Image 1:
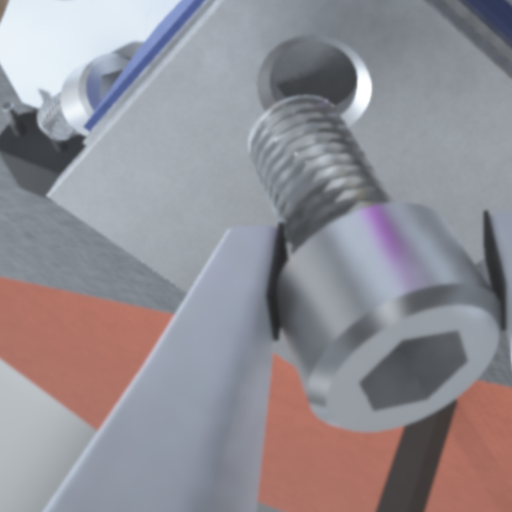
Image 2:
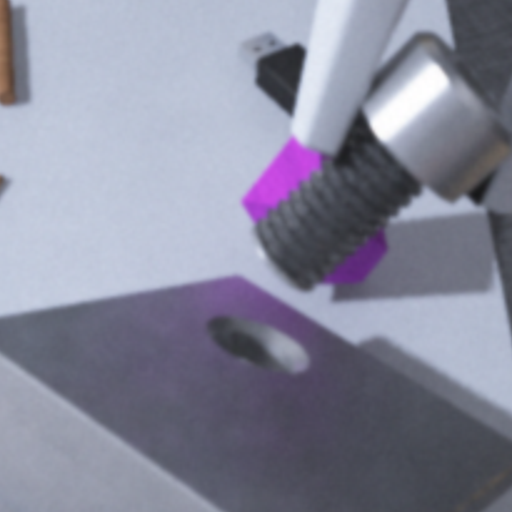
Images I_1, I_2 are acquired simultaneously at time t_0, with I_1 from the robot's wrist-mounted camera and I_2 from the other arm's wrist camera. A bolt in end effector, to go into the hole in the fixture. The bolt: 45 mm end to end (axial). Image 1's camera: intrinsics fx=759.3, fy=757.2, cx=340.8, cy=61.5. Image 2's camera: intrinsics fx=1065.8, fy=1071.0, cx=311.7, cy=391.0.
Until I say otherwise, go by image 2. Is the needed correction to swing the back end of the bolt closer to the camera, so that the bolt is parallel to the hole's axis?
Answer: no
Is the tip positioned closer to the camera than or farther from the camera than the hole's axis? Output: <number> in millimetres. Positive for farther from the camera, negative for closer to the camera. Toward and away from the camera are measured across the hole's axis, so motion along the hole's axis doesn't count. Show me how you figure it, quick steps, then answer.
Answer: Image 2: tip at (280,260), hole at (257,343)
Image 1: tip at (294,133), hole at (313,87)
Let g be the gap along the axis, d the offset away from image 2's camera, and s the offset to the right in image 2
s ≈ -1.8 mm
In image 2 it looks 15.1 mm out along the axis: 0.93 g + 0.37 d = 15.1
In image 1 it looks 7.7 mm out along the axis: 0.44 g - 0.89 d + 0.13 s = 7.7
Solving: g = 16.5 mm, d = -0.7 mm
Answer: -0.7
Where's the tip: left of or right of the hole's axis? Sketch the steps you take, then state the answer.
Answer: Tip at (280,260), hole at (257,343)
Gap along the axis ≈ 16.6 mm
Pushed straight in, it lands at (248,341)
Its miss has a component of 9.8 px left
Scale that way ≈ 5.47 px/mm
Offset = 9.8 / 5.47 = 1.8 mm
Answer: left
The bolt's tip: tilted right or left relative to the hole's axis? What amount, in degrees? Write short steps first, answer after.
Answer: Tip at (280,260)
30 mm back along its center line: (407,145)
If it were straight, that would be at (345,98)
The difference has a component of 75.5 px right
At about 6.04 px/mm, that's 75.5 / 6.04 = 12.5 mm
Its back end leans asin(12.5 / 30) = 25° that way, so its tip points left
Answer: left, 25 degrees
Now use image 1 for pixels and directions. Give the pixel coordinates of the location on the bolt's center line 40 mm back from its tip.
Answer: (398,338)
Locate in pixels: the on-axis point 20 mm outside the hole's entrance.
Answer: (305,143)
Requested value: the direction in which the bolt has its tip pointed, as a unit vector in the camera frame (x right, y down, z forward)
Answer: [-0.35, -0.54, 0.77]
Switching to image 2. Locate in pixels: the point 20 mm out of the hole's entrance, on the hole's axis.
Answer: (297,245)
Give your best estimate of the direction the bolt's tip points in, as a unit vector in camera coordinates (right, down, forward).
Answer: [-0.71, 0.58, 0.39]
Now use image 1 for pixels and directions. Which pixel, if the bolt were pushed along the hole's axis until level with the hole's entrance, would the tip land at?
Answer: (302,88)
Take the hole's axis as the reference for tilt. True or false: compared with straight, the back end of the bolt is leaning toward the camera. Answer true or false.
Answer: false
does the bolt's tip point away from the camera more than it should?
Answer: no
